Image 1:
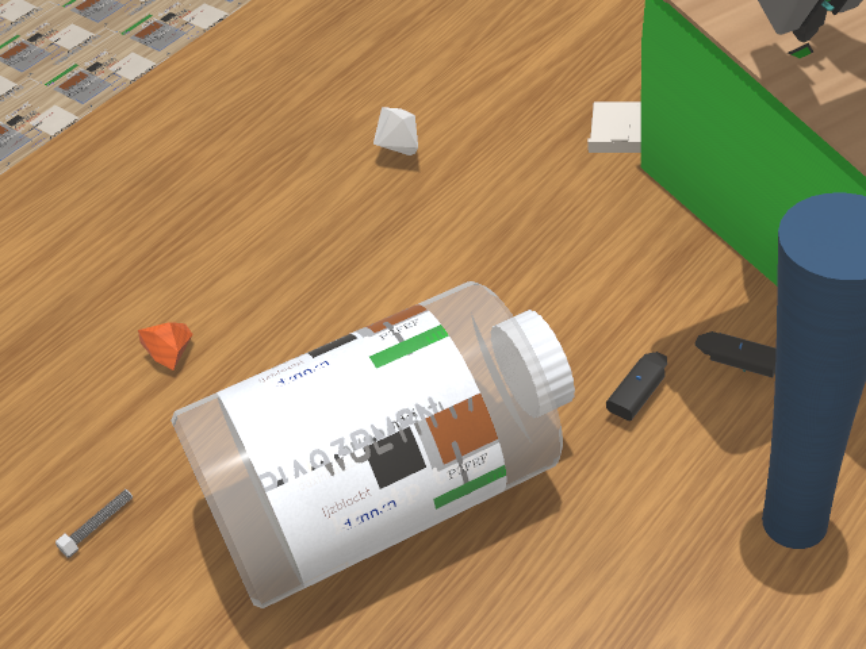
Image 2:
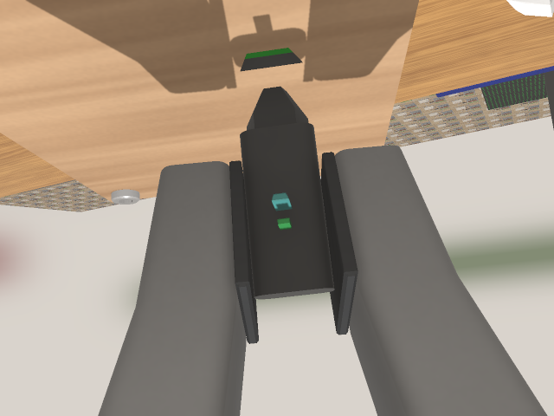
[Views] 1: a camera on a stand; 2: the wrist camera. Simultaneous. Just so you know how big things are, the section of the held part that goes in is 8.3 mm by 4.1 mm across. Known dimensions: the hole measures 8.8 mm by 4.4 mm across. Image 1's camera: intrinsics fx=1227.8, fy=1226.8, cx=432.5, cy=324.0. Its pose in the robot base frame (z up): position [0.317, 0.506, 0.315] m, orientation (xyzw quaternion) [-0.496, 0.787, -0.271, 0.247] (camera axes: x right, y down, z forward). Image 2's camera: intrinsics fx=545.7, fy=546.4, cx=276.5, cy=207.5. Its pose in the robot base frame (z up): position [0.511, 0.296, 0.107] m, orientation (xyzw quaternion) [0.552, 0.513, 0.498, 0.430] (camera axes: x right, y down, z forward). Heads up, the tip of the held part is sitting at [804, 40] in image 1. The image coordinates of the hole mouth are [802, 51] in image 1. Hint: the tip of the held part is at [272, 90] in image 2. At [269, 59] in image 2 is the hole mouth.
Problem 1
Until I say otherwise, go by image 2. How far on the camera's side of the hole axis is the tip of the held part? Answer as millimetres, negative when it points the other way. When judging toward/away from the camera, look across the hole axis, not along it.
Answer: 0.0
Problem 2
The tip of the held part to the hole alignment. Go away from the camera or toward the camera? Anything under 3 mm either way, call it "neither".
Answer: neither
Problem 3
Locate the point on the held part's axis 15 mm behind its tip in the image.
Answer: [284, 199]
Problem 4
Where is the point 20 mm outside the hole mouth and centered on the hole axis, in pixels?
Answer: [284, 202]
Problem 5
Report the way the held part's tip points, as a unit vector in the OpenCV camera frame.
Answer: [-0.10, -0.96, 0.25]
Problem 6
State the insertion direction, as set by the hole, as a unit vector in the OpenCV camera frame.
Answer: [-0.10, -0.96, 0.25]
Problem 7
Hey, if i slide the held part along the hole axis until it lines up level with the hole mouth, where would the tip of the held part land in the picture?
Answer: [269, 59]
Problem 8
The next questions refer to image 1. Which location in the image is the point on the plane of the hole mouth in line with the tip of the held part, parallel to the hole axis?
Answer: [802, 51]
